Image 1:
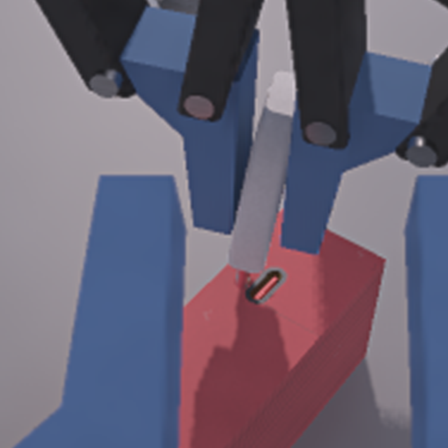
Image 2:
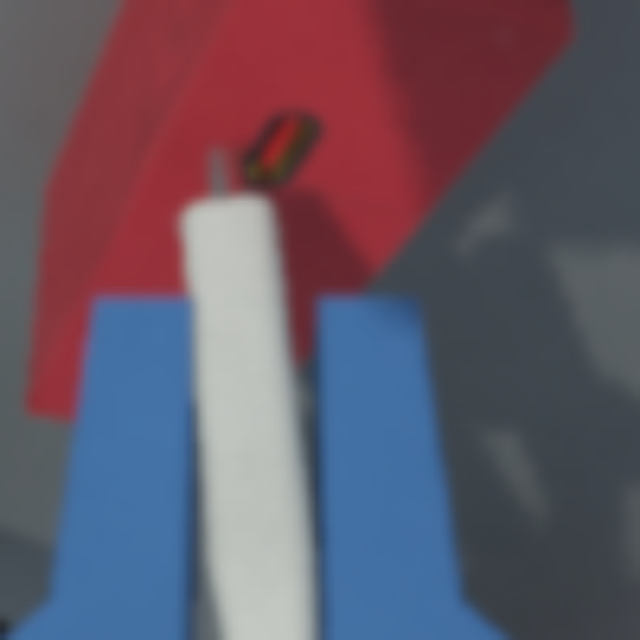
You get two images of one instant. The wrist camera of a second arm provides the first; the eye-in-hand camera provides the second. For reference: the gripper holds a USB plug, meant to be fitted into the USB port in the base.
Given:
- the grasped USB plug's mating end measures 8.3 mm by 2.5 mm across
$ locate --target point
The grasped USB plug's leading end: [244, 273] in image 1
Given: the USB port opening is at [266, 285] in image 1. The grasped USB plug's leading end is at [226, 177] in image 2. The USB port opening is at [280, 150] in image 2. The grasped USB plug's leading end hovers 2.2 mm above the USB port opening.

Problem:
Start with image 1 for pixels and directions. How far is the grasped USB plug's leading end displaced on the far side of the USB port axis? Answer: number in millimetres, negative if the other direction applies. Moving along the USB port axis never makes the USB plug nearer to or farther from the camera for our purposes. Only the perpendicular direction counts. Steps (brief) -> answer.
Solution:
Image 1: tip at [244, 273], USB port at [266, 285]
Image 2: tip at [226, 177], USB port at [280, 150]
Let g be the gap along the axis, d the offset away from image 1's camera, and s the offset to the right in image 1
s ≈ -4.2 mm
In image 1 it looks 1.6 mm out along the axis: 0.68 g + 0.73 d + 0.01 s = 1.6
In image 2 it looks 2.1 mm out along the axis: 0.8 g - 0.59 d - 0.1 s = 2.1
Solving: g = 2.2 mm, d = 0.2 mm
=> 0.2
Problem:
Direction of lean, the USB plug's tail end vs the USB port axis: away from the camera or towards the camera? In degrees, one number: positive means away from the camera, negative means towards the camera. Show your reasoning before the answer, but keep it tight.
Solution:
If it were straight, the USB plug would be seen about 43° from end-on
It's seen about 46° from end-on
Its tail end leans 46 - 43 = 3° away from the camera, so its tip points towards the camera
=> 3
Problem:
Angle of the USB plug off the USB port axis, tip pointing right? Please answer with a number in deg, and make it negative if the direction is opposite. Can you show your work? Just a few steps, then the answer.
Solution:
Tip at [244, 273]
30 mm back along its center line: [274, 145]
If it were straight, that would be at [254, 147]
The difference has a component of 19.2 px right
At about 6.11 px/mm, that's 19.2 / 6.11 = 3.1 mm
Its tail end leans asin(3.1 / 30) = 6° that way, so its tip points left
=> -6
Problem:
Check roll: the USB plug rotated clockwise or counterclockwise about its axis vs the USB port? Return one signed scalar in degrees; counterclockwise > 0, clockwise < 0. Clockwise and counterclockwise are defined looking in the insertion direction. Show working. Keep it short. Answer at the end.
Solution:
Across its tip, its midline runs from [237, 272] to [250, 275]
Matched to the USB port, that would run from [238, 270] to [249, 277]
So it's rolled about 24° counterclockwise
=> 24
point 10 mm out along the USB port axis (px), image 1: [270, 246]
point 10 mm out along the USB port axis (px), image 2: [280, 260]
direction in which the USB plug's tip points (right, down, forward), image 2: [-0.09, -0.86, 0.51]
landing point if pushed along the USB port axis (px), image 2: [227, 154]
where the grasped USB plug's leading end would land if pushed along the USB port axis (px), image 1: [243, 282]
